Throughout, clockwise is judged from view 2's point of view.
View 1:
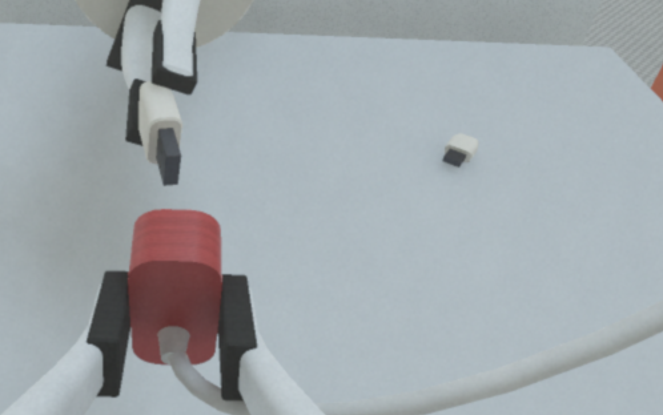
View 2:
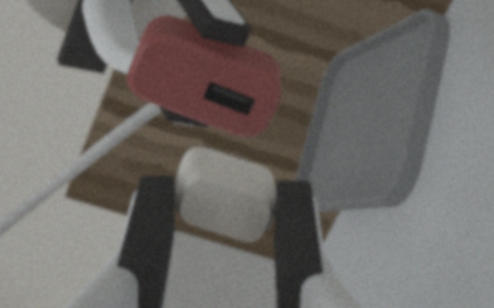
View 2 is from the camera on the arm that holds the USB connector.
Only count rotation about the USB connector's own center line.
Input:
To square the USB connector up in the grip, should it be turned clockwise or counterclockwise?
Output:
counterclockwise
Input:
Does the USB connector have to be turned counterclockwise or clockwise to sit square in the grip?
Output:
counterclockwise
